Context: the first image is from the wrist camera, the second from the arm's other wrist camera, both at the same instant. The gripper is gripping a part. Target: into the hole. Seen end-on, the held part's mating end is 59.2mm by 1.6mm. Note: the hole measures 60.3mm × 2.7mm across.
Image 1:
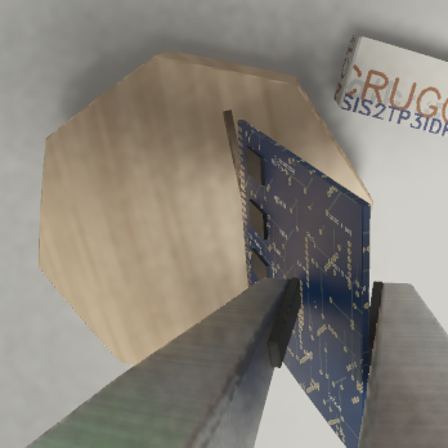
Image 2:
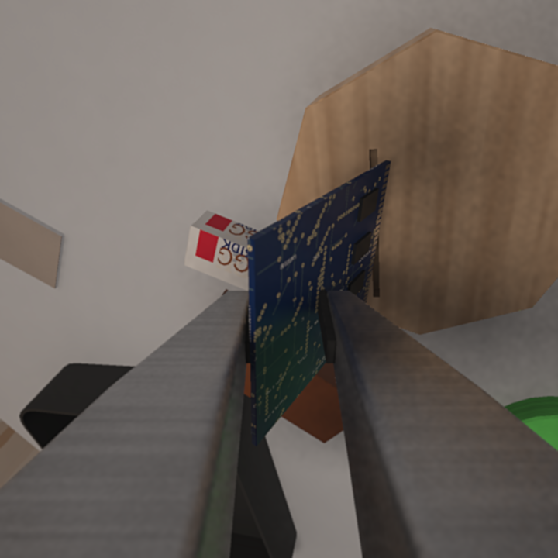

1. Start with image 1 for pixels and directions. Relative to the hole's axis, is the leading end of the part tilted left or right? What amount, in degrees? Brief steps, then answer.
Leading end at [245, 224]
50 mm back along its center line: [320, 308]
If it were straight, that would be at [238, 311]
The difference has a component of 82.8 px right
At about 4.91 px/mm, that's 82.8 / 4.91 = 16.9 mm
Its rear end leans asin(16.9 / 50) = 20° that way, so its leading end points left
=> 20° left
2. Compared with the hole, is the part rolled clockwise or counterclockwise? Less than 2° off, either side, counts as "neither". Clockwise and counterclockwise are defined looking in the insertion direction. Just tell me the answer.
clockwise
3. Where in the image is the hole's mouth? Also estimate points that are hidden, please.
[248, 208]
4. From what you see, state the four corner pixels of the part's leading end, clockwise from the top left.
[237, 123], [243, 122], [255, 311], [250, 312]
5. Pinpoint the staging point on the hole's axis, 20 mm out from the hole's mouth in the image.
[246, 233]
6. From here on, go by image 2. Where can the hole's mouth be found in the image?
[374, 231]
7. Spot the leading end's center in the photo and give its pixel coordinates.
[374, 246]
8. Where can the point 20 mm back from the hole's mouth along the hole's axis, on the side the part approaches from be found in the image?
[371, 257]
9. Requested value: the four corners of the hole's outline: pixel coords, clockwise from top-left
[369, 149], [377, 148], [379, 297], [372, 297]
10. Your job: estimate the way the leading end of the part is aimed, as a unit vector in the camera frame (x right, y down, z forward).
[0.56, -0.42, 0.71]
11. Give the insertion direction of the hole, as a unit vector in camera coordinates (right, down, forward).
[0.25, -0.54, 0.80]
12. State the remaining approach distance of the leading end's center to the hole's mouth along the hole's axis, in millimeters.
12.5 mm
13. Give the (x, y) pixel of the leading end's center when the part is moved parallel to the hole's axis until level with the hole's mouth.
[376, 230]
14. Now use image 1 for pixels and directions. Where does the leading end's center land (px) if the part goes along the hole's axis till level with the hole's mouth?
[247, 209]
